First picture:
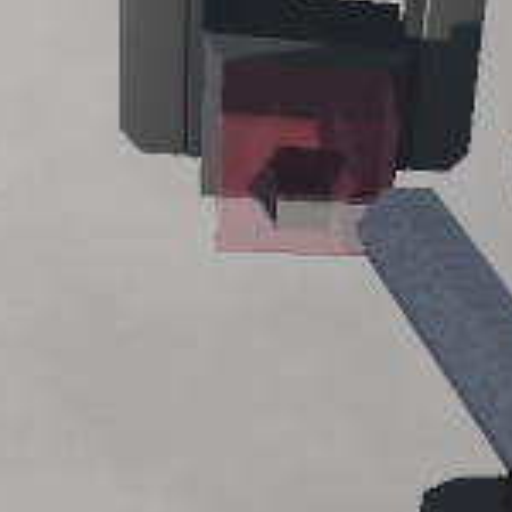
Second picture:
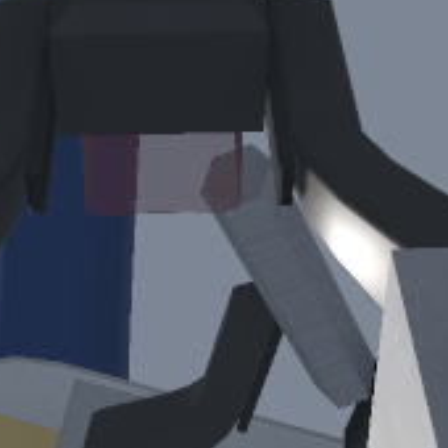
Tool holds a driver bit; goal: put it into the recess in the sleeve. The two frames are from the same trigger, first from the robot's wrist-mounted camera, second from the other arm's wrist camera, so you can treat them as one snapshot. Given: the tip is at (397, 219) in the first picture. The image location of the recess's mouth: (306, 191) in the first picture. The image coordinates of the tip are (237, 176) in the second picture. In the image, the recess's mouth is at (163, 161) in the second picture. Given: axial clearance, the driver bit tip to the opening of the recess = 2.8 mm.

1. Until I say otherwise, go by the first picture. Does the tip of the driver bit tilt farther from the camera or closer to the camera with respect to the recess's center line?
closer

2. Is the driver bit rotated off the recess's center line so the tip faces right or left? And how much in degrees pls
left, 18°

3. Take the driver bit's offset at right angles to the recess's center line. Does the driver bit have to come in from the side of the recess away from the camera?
Yes

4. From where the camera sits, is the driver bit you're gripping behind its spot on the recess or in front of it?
Behind
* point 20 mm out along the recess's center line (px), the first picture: (313, 335)
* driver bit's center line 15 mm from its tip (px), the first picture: (480, 338)
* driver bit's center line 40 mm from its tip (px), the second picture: (342, 367)
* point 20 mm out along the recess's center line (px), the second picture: (166, 297)
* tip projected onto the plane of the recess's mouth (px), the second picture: (238, 155)
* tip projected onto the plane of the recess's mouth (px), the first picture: (394, 202)

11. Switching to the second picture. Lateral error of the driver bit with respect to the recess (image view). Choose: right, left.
Right

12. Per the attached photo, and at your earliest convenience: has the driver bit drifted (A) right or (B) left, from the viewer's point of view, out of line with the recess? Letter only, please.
A

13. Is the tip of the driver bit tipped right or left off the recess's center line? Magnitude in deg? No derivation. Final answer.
left, 19°

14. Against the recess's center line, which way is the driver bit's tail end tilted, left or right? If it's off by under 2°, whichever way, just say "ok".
right

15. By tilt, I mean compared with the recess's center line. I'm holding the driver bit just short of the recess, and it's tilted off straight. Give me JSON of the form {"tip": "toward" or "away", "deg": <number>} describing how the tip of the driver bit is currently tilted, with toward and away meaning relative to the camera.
{"tip": "toward", "deg": 6}
